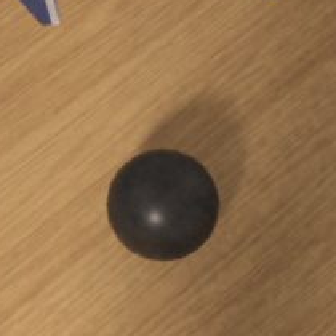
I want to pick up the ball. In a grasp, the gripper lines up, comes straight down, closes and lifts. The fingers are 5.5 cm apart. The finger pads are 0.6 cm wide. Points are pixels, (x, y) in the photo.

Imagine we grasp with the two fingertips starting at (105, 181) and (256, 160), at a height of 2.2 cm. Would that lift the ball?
No.
